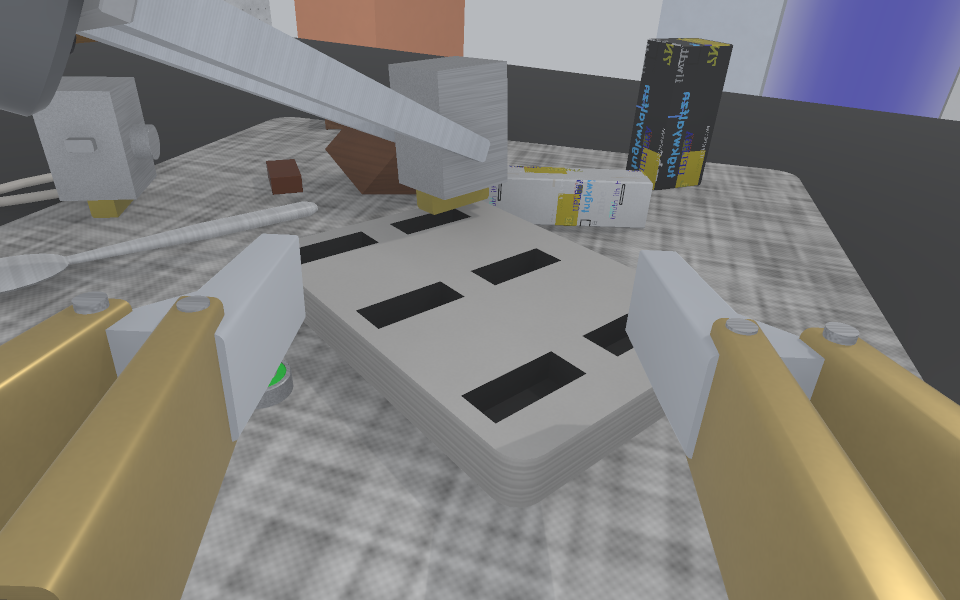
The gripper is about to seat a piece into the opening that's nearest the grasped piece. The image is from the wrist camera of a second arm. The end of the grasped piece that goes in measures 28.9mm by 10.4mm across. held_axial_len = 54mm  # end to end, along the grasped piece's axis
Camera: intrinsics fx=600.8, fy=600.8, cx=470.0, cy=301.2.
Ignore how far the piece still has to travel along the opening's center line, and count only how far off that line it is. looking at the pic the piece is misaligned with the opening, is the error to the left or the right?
to the right
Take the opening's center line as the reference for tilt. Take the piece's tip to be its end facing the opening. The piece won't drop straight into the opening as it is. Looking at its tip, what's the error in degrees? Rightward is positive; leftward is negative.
+4°
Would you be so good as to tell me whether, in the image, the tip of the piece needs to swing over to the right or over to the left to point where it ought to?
It needs to swing 4° over to the left.
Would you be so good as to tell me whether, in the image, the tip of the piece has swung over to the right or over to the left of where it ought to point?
It has swung 4° over to the right.
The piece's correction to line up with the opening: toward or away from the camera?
Toward
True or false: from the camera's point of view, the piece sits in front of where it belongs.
False
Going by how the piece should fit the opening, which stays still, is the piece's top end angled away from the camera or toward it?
The top end is angled 2 degrees away from the camera.
